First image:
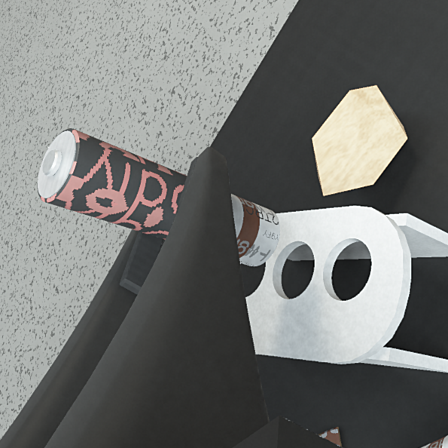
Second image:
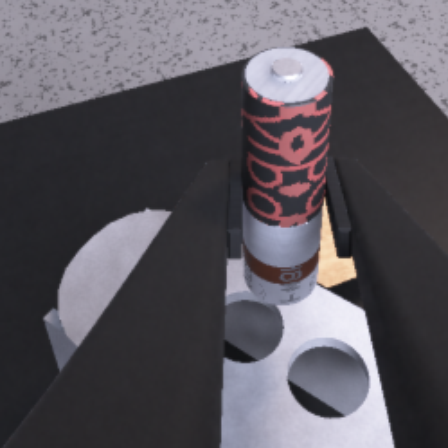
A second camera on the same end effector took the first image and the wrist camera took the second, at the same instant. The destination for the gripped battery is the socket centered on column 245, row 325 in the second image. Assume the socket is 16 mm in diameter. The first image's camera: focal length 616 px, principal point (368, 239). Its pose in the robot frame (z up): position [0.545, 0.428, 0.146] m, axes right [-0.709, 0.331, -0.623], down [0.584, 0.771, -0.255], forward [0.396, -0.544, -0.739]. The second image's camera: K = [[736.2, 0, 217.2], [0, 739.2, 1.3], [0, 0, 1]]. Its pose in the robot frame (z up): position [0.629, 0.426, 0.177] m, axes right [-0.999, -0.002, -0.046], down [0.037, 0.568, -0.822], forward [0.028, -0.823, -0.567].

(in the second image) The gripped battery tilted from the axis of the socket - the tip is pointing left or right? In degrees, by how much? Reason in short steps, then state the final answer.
Tip at (280, 273)
50 mm back along its center line: (286, 73)
If it were straight, that would be at (281, 73)
The difference has a component of 5.8 px right
At about 6.49 px/mm, that's 5.8 / 6.49 = 0.9 mm
Its back end leans asin(0.9 / 50) = 1° that way, so its tip points left
Final answer: Left, 1°
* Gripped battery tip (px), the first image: (260, 238)
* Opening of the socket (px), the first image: (293, 269)
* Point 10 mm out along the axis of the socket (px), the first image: (265, 261)
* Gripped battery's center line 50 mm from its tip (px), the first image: (55, 164)
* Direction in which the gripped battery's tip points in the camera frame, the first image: [0.61, 0.27, 0.75]
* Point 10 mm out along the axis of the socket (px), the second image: (243, 296)
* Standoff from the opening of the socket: 17.8 mm
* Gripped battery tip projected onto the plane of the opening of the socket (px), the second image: (280, 326)
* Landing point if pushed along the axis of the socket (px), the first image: (311, 255)

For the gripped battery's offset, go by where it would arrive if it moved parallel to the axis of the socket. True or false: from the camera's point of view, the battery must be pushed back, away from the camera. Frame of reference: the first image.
True

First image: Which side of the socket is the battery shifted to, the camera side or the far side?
The camera side, 5.1 mm.

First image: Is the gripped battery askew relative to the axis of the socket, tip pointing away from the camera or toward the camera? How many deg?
Away, 1°

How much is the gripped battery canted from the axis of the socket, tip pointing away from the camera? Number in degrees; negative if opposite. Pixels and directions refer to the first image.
1
